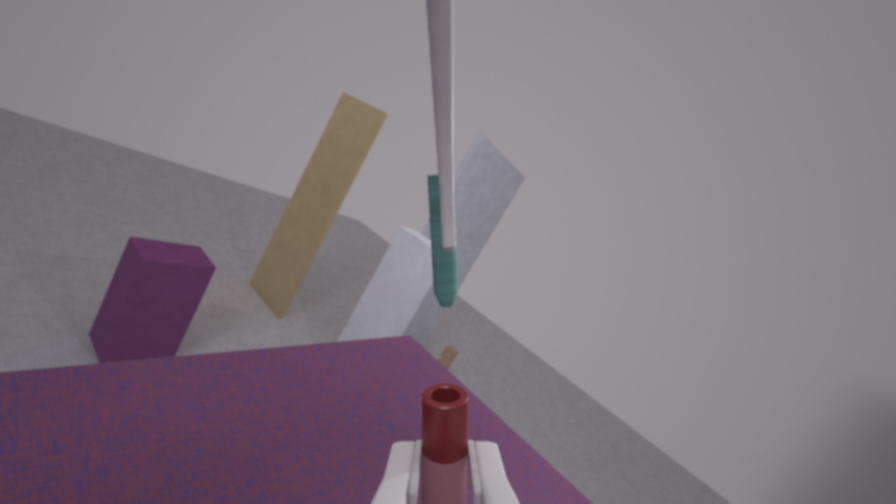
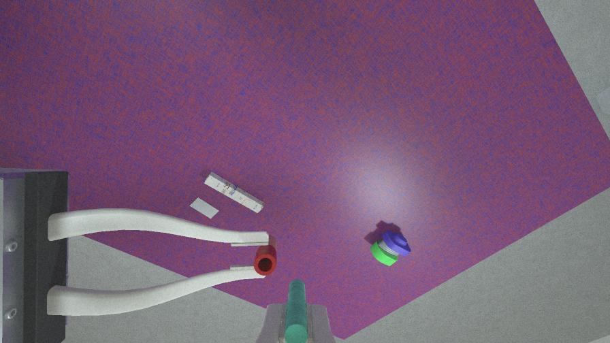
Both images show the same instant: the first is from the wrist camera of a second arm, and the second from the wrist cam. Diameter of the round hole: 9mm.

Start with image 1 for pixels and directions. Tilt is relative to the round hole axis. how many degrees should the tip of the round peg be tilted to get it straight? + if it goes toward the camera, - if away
+5°
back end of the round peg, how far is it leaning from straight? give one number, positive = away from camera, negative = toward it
-5°
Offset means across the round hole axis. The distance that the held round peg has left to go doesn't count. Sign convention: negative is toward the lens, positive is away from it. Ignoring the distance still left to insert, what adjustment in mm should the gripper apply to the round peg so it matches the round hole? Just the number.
-18.5
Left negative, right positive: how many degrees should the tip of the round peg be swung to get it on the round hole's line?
-3°
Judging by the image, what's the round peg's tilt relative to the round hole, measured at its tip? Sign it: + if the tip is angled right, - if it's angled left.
3°
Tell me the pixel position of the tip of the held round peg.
(446, 305)
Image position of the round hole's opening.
(445, 394)
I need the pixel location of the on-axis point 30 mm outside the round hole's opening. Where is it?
(446, 299)
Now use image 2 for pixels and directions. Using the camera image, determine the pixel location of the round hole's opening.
(265, 264)
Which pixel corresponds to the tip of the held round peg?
(297, 283)
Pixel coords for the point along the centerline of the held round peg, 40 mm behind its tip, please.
(296, 328)
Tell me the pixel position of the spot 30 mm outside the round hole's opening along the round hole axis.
(262, 289)
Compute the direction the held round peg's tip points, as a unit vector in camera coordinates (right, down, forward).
[-0.01, 0.01, 1.00]
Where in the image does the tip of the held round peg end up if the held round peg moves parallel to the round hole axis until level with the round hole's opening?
(294, 265)
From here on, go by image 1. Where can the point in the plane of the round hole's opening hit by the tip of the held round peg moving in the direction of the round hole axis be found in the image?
(445, 366)
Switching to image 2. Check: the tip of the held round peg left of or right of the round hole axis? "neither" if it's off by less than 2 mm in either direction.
right
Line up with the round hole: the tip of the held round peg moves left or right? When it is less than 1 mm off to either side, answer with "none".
left
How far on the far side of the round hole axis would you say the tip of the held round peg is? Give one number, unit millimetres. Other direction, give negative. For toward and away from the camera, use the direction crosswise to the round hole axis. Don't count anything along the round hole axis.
1.6
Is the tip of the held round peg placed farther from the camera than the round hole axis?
yes
